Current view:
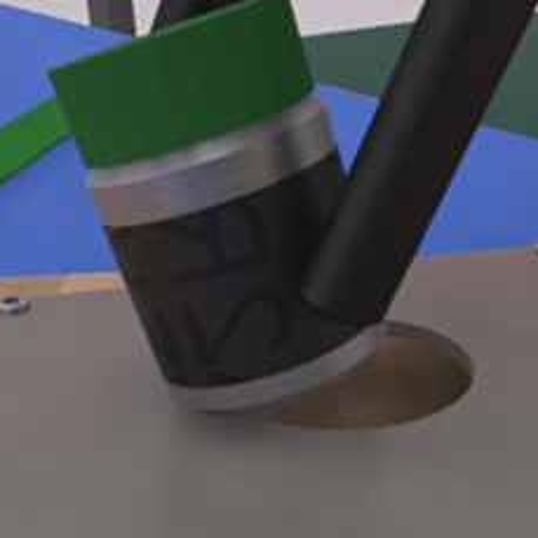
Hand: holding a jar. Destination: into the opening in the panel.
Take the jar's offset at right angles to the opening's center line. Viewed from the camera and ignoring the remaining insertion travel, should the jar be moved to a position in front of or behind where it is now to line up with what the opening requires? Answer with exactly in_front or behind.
behind
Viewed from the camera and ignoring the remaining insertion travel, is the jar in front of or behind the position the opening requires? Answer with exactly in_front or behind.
in_front
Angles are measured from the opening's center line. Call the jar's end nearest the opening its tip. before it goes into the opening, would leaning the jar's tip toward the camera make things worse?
yes
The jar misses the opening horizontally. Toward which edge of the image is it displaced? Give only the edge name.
left
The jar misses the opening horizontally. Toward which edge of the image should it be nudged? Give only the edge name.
right
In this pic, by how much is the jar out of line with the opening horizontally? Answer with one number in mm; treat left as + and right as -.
+9.9 mm
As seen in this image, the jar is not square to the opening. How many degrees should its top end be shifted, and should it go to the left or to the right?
15 degrees, to the right
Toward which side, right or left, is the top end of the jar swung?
left
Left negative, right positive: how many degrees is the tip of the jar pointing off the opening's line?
15°
